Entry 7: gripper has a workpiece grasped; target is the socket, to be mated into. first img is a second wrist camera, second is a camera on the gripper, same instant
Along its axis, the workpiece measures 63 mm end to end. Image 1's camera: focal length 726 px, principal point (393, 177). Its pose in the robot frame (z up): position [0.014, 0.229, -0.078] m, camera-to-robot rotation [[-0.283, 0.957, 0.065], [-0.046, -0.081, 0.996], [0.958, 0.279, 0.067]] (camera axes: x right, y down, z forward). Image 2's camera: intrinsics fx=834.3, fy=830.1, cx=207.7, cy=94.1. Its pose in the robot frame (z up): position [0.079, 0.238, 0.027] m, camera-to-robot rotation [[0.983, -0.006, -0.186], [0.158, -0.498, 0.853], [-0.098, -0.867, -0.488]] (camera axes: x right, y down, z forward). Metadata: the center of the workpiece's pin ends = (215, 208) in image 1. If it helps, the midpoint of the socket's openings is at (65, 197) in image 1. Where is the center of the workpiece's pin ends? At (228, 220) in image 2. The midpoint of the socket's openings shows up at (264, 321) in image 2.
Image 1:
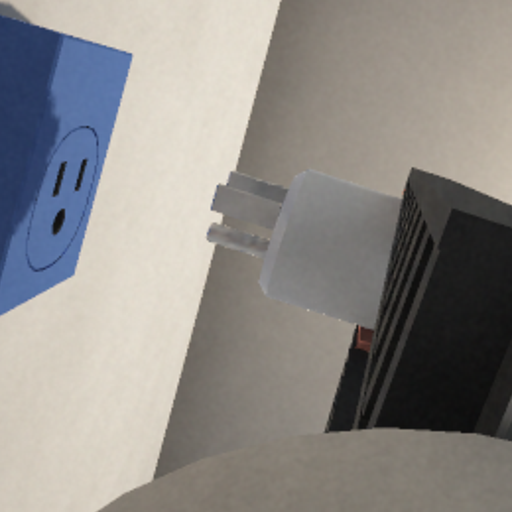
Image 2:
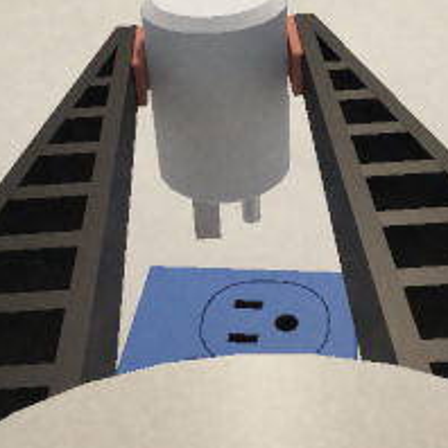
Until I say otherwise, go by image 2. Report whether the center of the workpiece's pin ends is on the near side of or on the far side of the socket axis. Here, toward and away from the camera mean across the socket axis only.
far side
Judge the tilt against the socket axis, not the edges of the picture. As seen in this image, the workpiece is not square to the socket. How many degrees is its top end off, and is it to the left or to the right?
2 degrees, to the right
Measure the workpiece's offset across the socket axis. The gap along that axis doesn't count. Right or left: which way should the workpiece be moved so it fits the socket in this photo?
right
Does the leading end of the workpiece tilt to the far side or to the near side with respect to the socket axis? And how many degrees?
far side, 1 deg
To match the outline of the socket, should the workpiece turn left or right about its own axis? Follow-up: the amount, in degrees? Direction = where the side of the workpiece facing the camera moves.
left, 10 deg
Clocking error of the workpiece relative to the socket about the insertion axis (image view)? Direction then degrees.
CCW 10 deg
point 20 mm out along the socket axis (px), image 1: (148, 221)
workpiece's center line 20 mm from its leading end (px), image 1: (295, 234)
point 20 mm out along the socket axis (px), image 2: (259, 265)
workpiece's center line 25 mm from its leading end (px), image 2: (222, 138)
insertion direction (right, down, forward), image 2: [0.10, 0.87, 0.49]
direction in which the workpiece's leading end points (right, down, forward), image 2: [0.07, 0.86, 0.50]
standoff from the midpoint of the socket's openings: 34.0 mm
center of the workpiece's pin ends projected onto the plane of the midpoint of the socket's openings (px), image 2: (239, 318)
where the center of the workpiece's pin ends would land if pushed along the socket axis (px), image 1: (73, 168)
